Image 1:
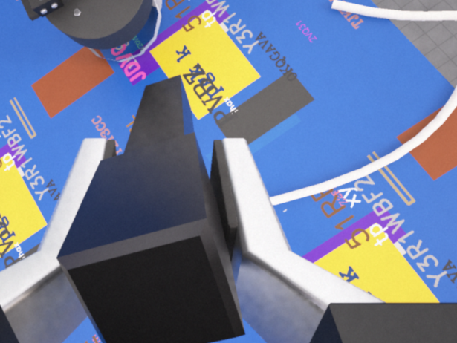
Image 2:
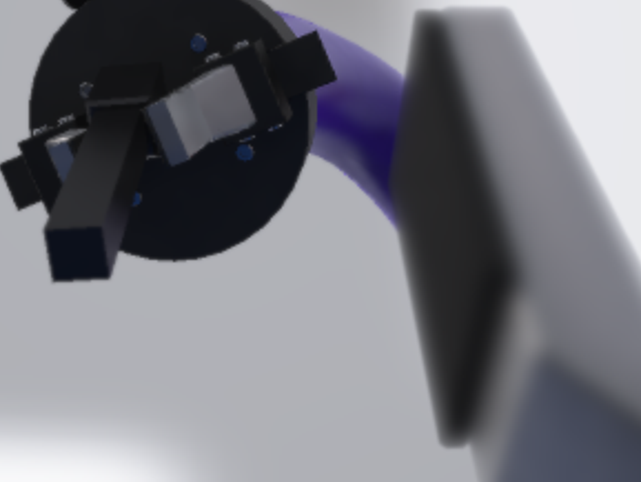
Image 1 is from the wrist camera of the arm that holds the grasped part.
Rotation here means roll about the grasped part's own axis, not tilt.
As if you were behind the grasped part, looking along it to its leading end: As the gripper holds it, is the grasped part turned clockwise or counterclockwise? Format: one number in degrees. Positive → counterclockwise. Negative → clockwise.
+18

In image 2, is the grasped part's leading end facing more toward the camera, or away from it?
Toward

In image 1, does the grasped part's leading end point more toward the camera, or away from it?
Away
